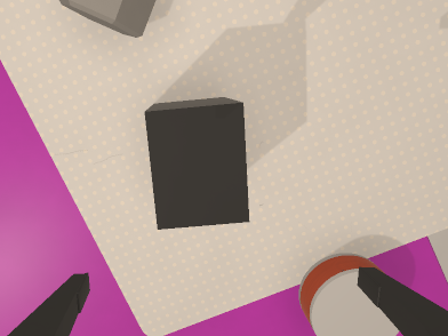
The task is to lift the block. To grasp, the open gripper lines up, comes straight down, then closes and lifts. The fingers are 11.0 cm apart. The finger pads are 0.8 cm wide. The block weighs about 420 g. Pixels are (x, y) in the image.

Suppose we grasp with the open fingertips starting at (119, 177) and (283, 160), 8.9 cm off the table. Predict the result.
It's held firmly, and lifts cleanly.
